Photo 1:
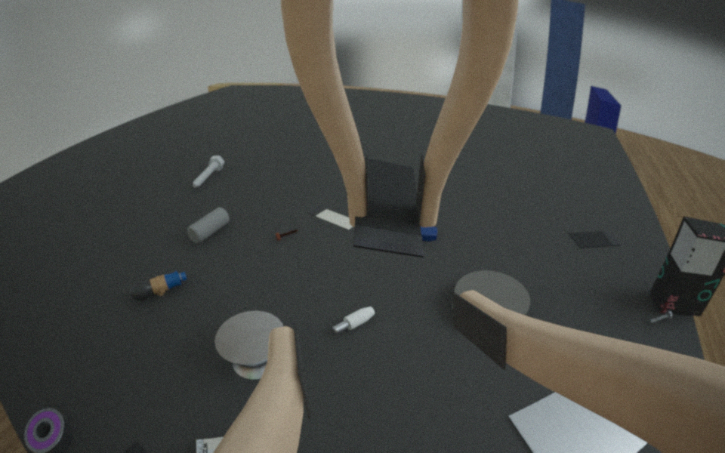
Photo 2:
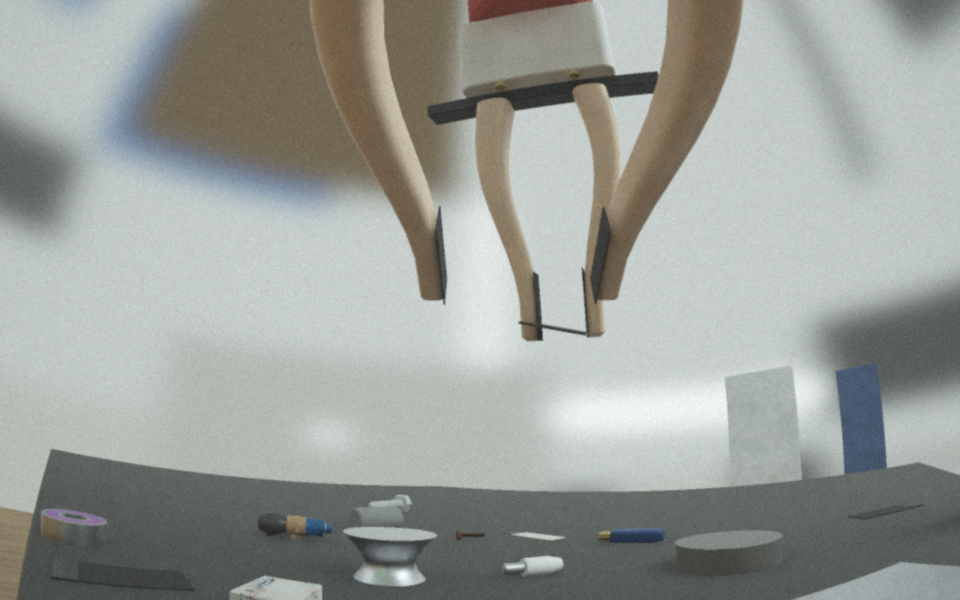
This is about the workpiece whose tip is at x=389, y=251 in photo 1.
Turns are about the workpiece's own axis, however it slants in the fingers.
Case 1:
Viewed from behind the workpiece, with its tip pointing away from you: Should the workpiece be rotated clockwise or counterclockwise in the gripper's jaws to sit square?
clockwise
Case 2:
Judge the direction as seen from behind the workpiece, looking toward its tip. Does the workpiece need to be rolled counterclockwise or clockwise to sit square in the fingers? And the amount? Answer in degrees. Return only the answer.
clockwise, 14 deg
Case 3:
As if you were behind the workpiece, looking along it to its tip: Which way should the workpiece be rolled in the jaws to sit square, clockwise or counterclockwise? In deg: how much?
clockwise, 14 deg
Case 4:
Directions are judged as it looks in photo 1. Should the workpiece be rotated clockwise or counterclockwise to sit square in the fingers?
counterclockwise
